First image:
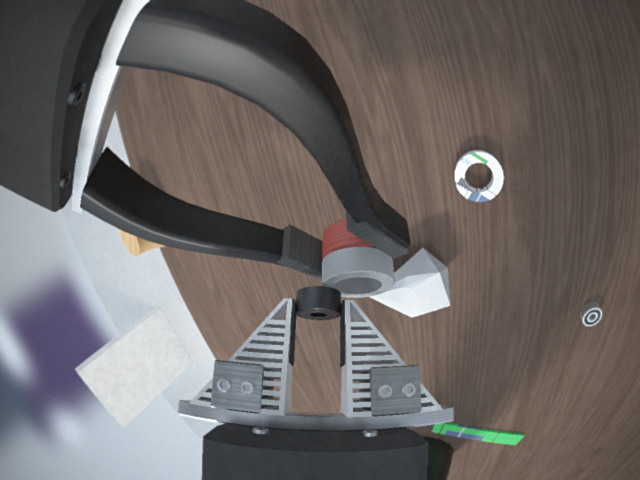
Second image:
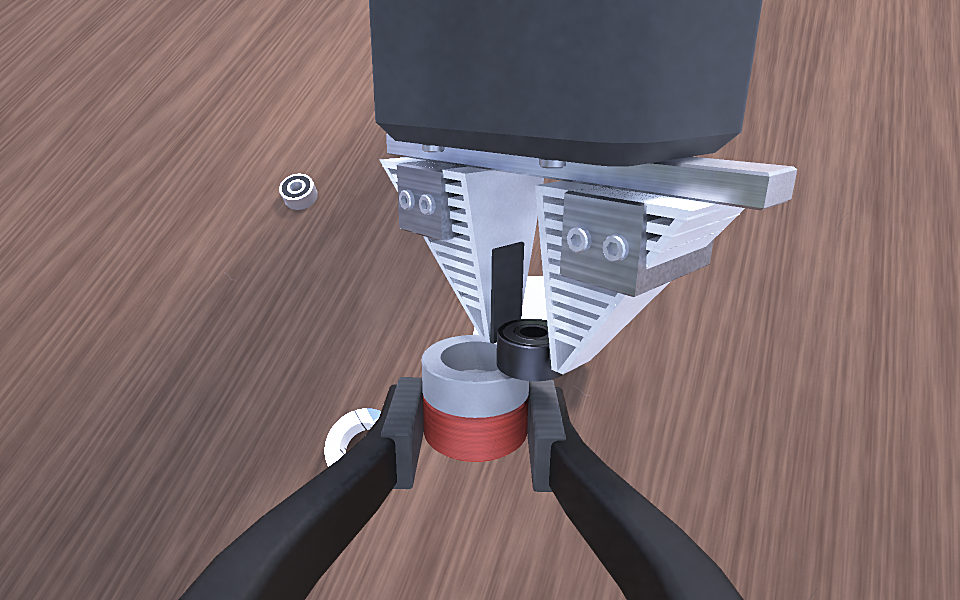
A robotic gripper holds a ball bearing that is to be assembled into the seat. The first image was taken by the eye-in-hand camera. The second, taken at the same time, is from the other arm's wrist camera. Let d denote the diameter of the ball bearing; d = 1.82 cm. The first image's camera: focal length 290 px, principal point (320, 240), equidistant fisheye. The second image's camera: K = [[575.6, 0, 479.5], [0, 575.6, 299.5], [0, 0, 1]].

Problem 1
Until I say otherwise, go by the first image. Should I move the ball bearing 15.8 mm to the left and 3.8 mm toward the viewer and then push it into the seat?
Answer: Not yet. That move goes the wrong way. Shift the ball bearing 15.8 mm to the right and 3.8 mm toward the viewer. Then slide it straight in.
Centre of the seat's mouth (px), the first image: (358, 286)
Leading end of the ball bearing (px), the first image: (318, 293)
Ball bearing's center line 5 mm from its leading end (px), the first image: (318, 305)
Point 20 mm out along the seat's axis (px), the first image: (359, 336)
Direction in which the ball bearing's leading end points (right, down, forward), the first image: [0.02, -0.87, 0.50]
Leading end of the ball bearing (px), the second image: (532, 364)
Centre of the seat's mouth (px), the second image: (475, 356)
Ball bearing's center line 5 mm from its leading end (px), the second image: (533, 346)
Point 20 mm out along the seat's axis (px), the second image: (476, 285)
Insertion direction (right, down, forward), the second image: [-0.01, 0.94, 0.35]
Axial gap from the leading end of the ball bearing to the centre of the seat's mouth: 1.7 mm
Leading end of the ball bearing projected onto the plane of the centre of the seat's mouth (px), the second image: (531, 370)
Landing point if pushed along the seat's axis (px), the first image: (318, 290)

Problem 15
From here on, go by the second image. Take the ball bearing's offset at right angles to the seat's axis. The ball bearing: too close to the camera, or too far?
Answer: Too close

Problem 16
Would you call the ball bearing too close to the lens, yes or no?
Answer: Yes
